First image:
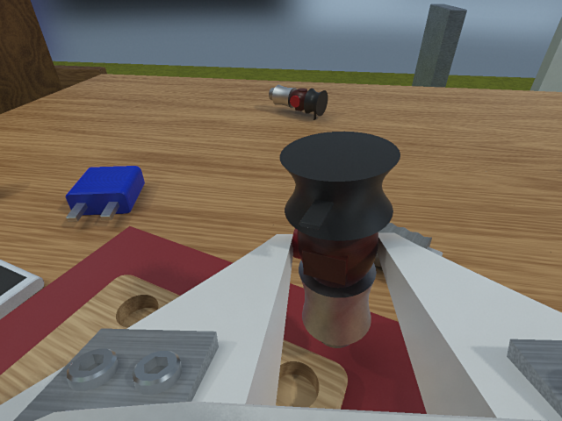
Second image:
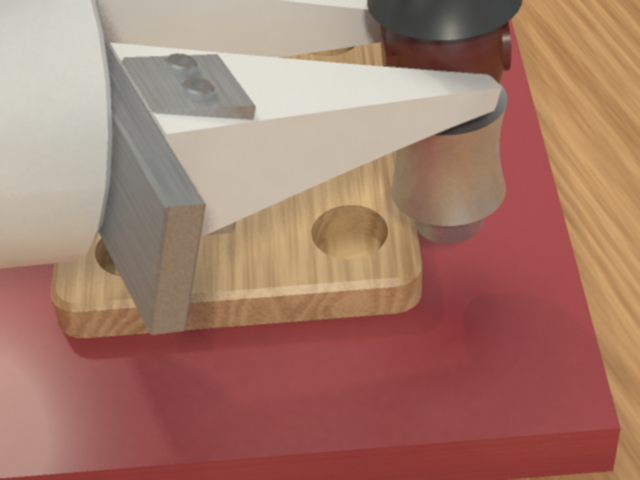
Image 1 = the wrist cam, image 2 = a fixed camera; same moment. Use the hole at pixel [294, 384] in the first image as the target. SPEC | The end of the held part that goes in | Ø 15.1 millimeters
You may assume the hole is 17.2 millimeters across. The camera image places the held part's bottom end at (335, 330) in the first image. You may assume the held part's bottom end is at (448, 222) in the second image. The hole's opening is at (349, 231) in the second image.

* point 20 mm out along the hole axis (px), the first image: (296, 351)
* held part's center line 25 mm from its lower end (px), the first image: (336, 283)
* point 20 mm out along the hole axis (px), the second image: (346, 165)
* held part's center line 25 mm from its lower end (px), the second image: (447, 127)
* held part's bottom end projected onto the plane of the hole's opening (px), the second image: (448, 247)
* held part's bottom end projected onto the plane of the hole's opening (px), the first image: (333, 343)
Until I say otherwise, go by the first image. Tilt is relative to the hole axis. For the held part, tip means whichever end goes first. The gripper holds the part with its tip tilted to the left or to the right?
The tip is tilted to the right.
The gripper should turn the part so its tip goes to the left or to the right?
So the tip goes to the left.
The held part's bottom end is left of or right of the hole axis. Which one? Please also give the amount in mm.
right, 12.2 mm
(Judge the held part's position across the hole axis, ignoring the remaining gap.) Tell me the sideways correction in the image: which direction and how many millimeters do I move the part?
Left, 12.2 mm
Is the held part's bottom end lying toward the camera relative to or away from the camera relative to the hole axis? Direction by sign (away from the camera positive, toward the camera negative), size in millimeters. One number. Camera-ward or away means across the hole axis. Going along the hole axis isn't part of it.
18.8
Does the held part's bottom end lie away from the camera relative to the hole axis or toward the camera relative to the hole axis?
away
